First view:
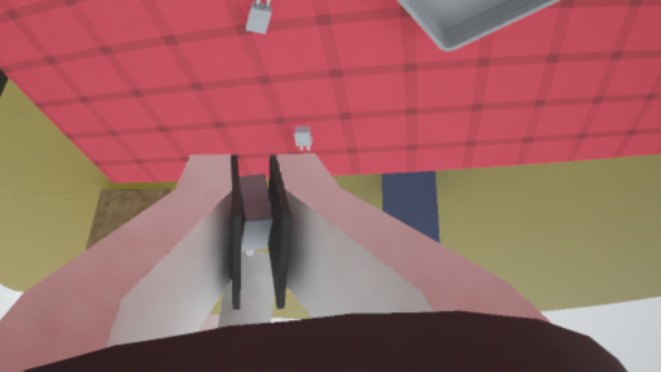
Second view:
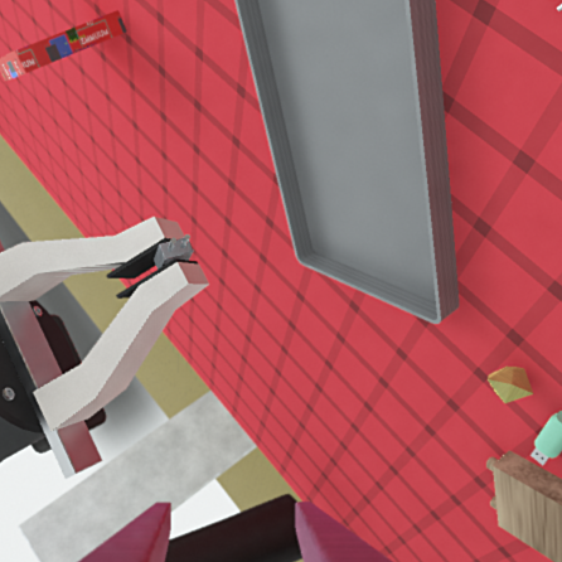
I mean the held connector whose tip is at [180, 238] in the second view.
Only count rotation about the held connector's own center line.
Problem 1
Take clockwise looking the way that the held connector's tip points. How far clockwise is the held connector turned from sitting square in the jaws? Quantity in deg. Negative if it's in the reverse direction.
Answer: -7.0
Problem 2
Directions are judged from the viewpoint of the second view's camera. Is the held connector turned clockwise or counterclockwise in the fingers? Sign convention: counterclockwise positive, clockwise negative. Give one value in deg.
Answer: -7.0
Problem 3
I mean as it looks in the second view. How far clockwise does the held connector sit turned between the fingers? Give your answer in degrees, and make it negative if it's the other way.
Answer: +7.0
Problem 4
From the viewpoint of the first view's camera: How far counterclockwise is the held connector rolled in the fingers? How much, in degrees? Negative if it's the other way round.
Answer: +7.0
